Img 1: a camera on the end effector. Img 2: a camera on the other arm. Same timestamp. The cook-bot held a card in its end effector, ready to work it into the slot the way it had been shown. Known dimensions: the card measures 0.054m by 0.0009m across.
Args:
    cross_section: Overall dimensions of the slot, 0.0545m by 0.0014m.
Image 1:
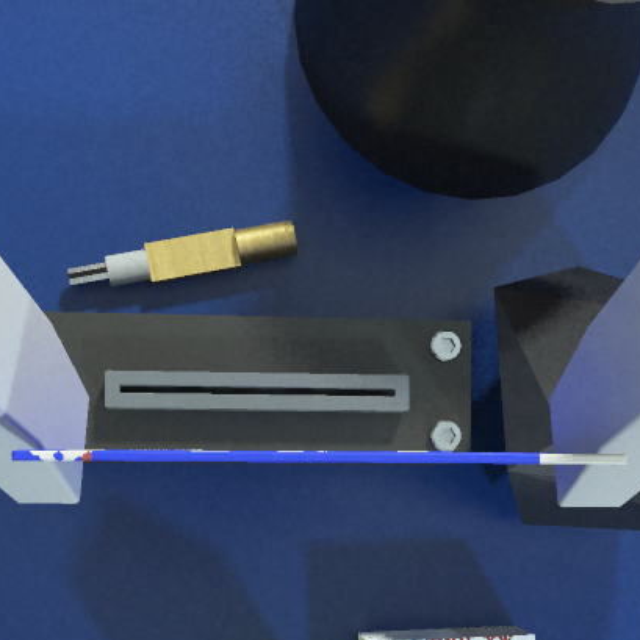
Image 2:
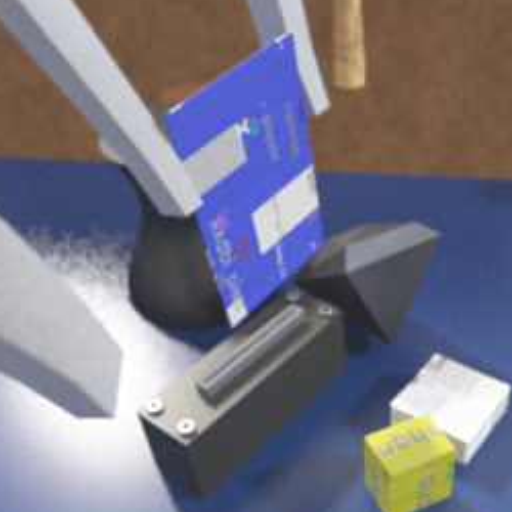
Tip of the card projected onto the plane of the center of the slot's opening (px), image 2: (287, 345)
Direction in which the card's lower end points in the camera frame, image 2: [0.08, 0.62, 0.78]
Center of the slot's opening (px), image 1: (259, 390)
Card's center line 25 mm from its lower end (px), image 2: (268, 233)

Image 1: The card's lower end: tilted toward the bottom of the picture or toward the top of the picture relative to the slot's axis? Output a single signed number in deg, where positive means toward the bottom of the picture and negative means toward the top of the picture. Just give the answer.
-2

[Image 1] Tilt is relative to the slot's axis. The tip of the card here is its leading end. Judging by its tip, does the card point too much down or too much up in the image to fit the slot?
up
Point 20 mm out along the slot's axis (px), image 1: (266, 381)

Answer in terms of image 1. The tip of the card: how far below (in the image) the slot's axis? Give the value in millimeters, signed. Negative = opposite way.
13.2
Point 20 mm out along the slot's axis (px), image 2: (245, 307)
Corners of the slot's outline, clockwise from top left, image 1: (124, 385), (390, 389), (390, 396), (124, 392)

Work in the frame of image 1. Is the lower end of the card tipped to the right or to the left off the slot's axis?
Right
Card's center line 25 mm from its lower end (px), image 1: (318, 454)
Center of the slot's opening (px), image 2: (251, 344)
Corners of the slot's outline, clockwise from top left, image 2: (205, 379), (291, 310), (294, 311), (208, 381)
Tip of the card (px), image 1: (318, 453)
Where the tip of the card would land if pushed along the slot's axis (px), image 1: (298, 457)
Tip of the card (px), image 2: (279, 283)

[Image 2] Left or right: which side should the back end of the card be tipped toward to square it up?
Right

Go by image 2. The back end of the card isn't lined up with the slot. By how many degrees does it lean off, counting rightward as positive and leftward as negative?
-4°

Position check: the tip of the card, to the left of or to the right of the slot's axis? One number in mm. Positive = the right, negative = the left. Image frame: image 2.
14.7

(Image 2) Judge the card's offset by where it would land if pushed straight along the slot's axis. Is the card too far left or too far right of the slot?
right

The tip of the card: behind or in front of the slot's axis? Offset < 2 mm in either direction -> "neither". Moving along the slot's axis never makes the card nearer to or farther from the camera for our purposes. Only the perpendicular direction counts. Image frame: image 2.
In front

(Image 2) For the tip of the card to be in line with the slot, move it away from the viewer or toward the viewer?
Away
